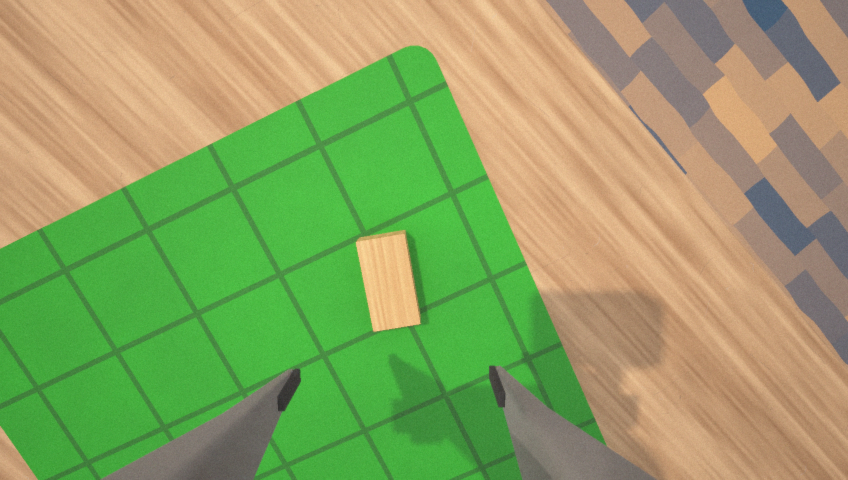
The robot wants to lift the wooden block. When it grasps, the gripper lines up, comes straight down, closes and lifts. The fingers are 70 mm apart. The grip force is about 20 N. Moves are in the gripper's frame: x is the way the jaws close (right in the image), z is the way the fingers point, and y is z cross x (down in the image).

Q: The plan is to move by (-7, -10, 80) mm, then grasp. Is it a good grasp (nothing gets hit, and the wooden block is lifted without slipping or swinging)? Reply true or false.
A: true
